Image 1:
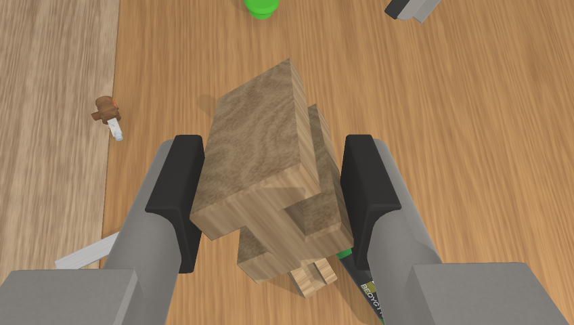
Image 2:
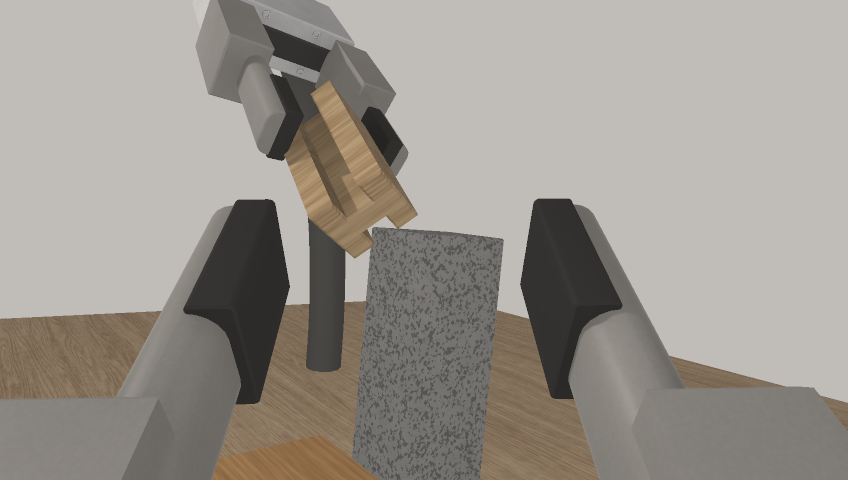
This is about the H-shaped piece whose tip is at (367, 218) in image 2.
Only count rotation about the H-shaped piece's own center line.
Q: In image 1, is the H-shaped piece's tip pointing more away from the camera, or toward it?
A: away
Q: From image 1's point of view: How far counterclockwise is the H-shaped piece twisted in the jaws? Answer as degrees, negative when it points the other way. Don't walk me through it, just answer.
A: +31
